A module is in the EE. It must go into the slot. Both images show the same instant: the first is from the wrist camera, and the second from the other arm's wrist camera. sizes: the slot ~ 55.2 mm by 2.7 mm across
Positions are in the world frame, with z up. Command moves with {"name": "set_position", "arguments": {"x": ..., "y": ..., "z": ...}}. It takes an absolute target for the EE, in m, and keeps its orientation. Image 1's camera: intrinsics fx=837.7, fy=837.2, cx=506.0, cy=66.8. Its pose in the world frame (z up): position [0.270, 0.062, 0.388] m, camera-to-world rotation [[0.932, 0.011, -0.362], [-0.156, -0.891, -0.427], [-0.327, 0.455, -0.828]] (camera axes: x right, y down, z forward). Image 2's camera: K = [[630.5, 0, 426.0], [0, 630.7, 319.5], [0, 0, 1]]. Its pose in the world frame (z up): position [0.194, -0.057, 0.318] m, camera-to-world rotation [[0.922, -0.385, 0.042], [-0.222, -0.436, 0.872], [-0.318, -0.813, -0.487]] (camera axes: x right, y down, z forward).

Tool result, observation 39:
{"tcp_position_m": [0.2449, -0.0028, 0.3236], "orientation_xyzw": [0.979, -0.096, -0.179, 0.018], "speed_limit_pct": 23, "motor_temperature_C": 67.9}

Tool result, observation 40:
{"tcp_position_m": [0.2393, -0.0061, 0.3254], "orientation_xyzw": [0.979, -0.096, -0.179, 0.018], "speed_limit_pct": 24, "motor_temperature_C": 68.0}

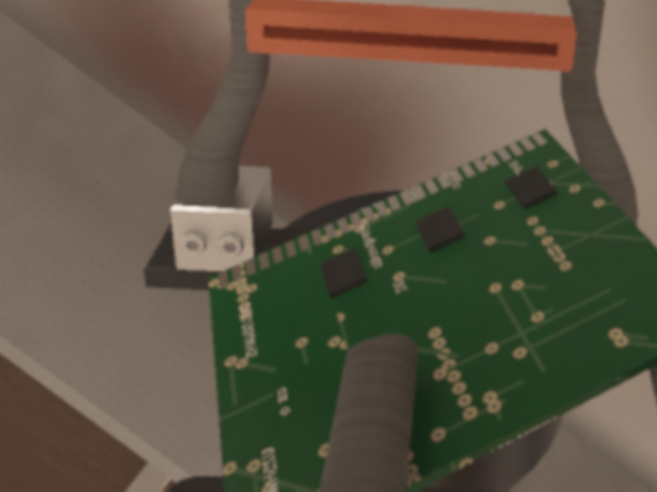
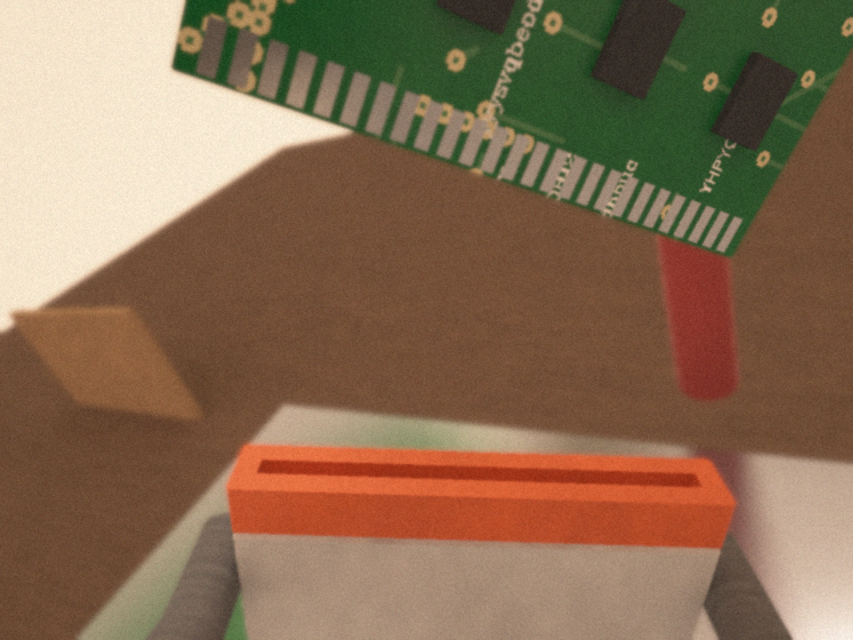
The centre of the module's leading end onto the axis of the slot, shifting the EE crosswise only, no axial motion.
{"name": "set_position", "arguments": {"x": 0.2420, "y": 0.0031, "z": 0.3244}}
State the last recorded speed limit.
24%
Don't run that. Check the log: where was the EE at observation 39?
[0.2449, -0.0028, 0.3236]
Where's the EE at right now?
[0.2393, -0.0061, 0.3254]
